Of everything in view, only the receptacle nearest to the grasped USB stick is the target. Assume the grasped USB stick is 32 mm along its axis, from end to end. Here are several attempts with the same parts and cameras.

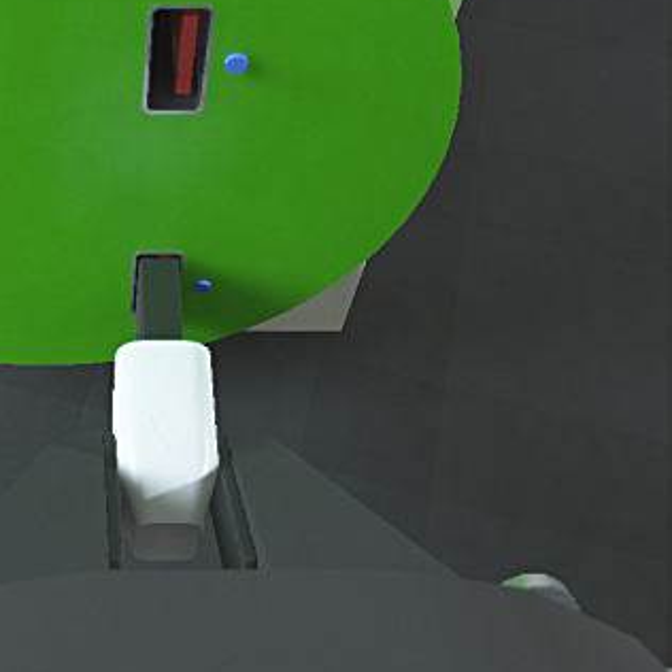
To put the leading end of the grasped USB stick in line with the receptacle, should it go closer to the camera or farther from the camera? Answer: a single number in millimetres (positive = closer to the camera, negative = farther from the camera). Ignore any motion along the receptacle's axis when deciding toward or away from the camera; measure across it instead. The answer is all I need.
0.0
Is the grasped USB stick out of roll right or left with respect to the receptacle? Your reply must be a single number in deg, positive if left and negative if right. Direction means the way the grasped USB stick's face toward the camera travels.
0
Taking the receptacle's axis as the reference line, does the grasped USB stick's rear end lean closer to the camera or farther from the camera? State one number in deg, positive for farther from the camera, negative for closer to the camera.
0
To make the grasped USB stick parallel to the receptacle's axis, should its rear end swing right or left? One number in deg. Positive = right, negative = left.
0
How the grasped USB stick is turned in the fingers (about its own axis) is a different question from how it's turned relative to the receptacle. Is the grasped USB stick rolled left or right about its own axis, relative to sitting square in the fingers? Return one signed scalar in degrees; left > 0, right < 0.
0
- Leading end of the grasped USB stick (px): [156, 286]
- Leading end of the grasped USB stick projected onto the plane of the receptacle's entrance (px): [155, 285]
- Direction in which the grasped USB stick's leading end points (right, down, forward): [0.00, -0.83, 0.56]
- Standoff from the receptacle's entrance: 0.1 mm

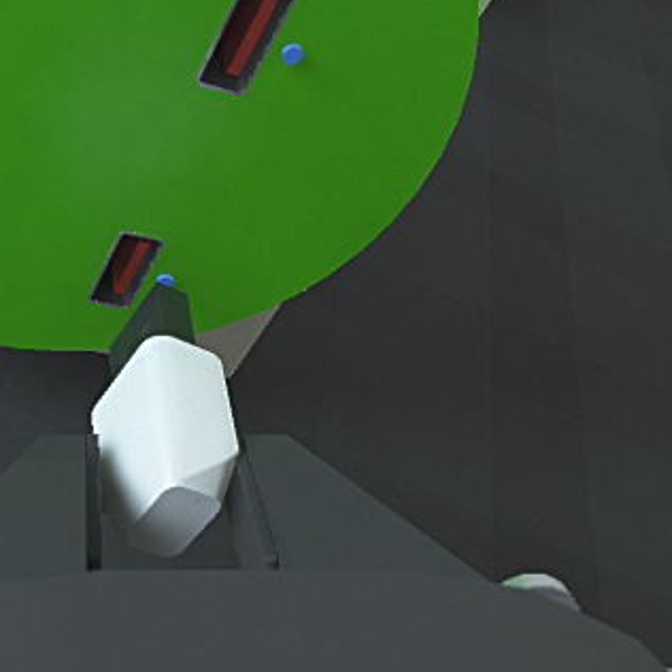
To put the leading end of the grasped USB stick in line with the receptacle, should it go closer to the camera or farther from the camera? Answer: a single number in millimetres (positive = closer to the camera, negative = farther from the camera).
3.2
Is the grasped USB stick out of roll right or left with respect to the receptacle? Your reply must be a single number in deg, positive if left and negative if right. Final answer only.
-10
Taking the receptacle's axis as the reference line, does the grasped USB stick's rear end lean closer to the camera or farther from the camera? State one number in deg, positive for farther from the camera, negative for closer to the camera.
-9
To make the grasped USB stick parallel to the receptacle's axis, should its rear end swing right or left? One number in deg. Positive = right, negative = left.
-2
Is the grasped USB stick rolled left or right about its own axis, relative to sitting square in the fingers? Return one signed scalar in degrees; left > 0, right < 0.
-28
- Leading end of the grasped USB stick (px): [147, 321]
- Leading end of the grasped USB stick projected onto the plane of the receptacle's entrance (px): [144, 287]
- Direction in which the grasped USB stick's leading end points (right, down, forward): [-0.03, -0.62, 0.78]
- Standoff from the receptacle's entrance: 5.6 mm

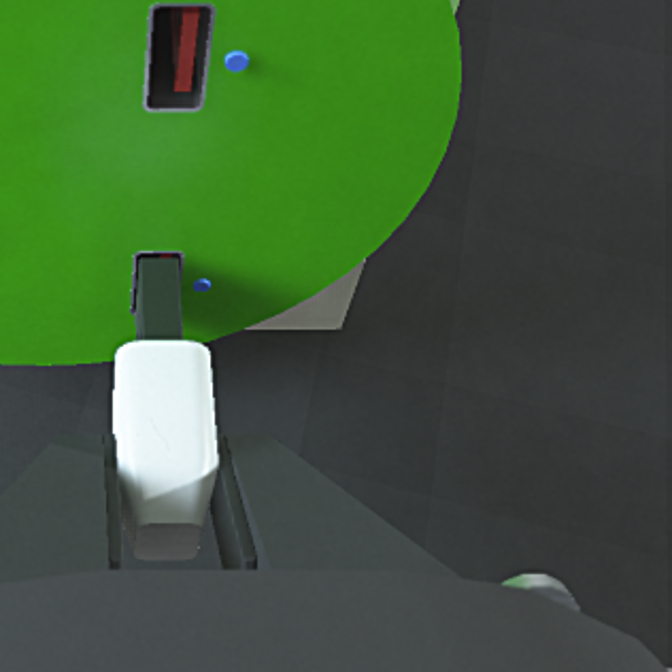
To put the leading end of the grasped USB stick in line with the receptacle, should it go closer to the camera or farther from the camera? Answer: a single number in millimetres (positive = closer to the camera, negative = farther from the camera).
0.1
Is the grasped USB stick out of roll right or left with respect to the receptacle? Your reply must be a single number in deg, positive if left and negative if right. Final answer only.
0
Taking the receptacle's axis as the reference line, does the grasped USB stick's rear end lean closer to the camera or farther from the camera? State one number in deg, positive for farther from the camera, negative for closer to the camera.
0
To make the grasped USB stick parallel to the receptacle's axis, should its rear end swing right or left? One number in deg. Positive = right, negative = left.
0
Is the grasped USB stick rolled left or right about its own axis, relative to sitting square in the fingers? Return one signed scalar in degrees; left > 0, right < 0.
0
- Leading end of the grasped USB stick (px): [156, 286]
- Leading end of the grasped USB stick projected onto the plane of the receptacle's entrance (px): [155, 285]
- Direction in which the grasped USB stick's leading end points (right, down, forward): [0.00, -0.83, 0.56]
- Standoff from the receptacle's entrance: 0.2 mm

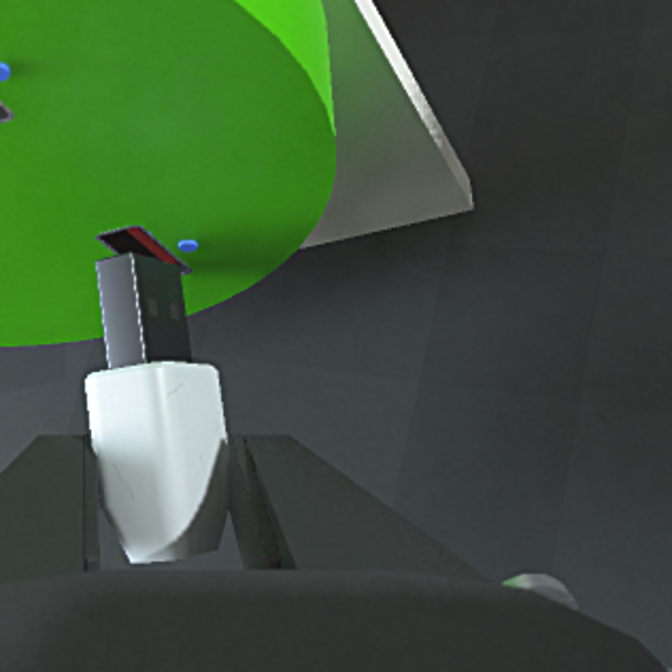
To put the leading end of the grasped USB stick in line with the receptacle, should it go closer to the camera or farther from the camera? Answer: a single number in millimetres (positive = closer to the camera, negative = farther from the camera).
-1.8
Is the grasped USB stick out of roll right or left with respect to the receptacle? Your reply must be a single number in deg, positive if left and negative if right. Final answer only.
0
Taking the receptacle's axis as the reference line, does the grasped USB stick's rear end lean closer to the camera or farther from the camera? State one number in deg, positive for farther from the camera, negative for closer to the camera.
15
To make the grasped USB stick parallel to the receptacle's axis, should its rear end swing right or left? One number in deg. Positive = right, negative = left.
-8
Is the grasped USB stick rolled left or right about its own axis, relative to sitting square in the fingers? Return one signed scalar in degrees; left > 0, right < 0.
30
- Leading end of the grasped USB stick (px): [138, 262]
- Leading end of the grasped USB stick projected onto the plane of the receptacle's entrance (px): [139, 247]
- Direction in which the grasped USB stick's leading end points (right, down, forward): [-0.11, -0.98, 0.17]
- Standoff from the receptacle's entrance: 1.9 mm

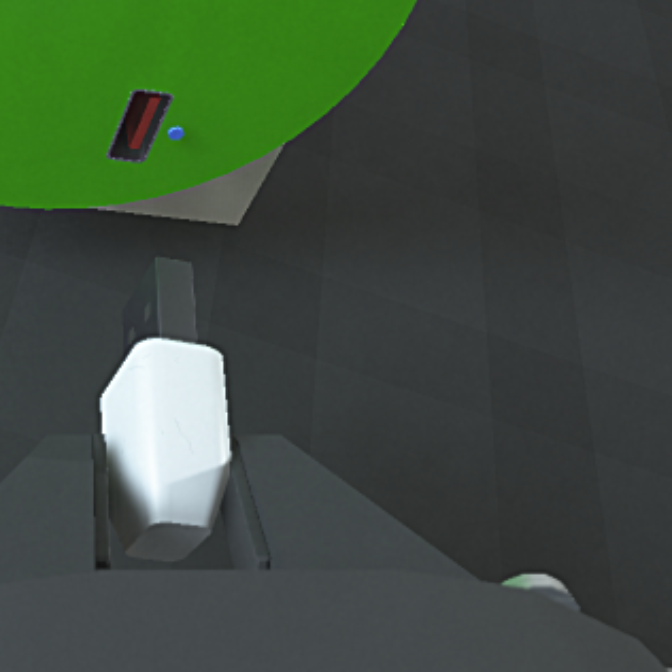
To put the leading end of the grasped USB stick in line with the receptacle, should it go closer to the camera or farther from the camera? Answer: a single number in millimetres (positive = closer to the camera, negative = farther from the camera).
-2.3
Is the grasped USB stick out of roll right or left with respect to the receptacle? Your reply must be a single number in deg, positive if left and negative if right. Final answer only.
-2
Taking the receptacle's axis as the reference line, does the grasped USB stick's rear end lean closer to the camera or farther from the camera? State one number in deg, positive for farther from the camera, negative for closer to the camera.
2
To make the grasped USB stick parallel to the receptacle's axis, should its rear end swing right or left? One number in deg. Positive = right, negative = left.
6
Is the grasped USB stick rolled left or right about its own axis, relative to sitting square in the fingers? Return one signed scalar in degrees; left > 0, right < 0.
-17
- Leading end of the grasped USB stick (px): [156, 286]
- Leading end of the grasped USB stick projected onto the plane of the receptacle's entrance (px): [128, 116]
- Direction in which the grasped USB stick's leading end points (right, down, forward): [0.00, -0.83, 0.56]
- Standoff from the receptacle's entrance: 28.7 mm

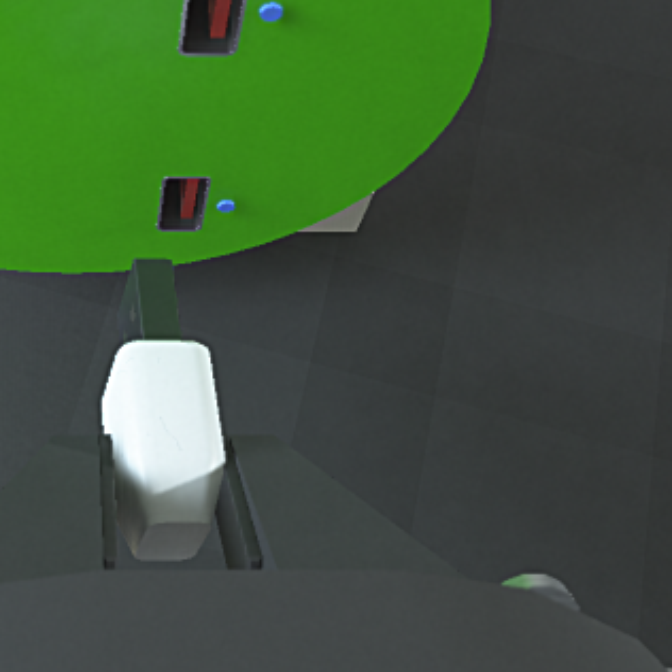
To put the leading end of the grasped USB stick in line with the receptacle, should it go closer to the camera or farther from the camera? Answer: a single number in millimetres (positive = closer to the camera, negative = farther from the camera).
-0.7
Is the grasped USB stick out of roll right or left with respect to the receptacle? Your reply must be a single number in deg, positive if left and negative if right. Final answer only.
-8
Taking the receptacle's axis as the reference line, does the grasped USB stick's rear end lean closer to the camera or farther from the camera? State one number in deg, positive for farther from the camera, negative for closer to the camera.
-8
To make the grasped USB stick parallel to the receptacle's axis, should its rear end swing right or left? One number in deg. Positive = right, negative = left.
-4
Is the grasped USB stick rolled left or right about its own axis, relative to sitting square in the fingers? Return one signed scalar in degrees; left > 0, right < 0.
-8
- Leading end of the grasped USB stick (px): [143, 287]
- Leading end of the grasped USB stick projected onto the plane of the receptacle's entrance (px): [141, 203]
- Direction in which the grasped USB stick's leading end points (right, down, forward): [-0.06, -0.82, 0.57]
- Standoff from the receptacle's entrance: 11.4 mm

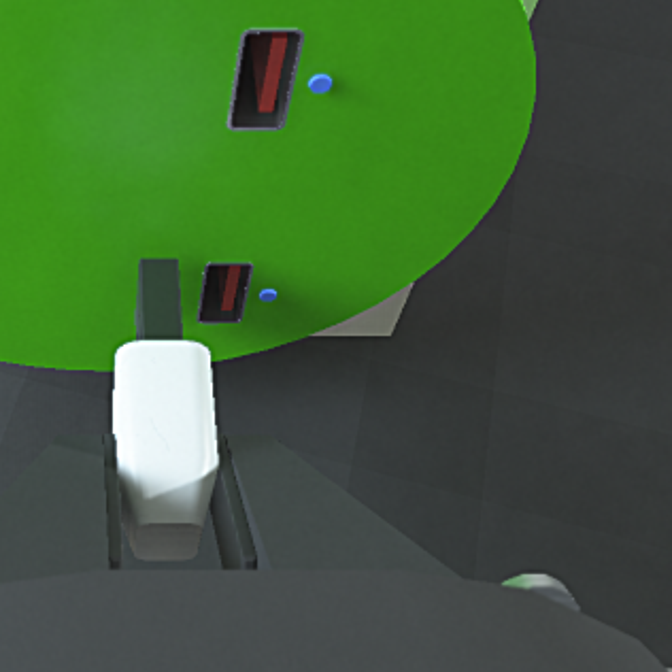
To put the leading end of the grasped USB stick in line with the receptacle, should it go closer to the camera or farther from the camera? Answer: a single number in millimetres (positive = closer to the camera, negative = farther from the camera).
-5.1
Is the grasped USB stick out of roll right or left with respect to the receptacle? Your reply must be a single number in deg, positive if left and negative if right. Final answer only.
0
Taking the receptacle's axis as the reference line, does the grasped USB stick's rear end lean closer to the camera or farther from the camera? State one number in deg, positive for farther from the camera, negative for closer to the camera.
0
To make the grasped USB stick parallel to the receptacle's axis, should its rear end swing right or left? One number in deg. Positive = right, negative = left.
0
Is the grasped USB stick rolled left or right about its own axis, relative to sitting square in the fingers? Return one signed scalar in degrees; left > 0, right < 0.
0
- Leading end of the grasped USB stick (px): [156, 286]
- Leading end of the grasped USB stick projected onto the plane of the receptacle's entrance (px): [155, 274]
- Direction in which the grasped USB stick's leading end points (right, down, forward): [0.00, -0.83, 0.56]
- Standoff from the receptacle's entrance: 1.7 mm

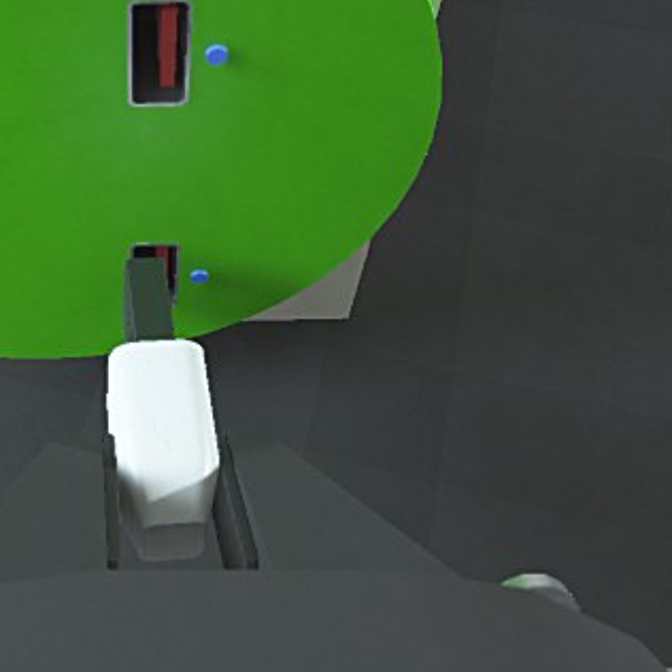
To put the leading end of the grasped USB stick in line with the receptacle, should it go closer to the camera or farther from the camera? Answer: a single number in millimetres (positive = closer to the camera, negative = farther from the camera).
-1.2
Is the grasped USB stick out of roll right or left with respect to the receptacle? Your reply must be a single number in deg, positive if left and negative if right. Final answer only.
-2
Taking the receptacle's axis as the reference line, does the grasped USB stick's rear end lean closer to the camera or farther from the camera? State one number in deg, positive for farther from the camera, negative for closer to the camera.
0
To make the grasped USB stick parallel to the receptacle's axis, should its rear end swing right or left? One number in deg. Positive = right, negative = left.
-4
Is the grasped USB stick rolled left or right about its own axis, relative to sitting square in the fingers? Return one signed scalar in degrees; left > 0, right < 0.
0
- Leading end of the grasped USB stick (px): [142, 286]
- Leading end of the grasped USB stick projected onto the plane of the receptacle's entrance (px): [141, 271]
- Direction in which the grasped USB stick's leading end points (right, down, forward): [-0.07, -0.83, 0.56]
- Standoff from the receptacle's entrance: 2.2 mm
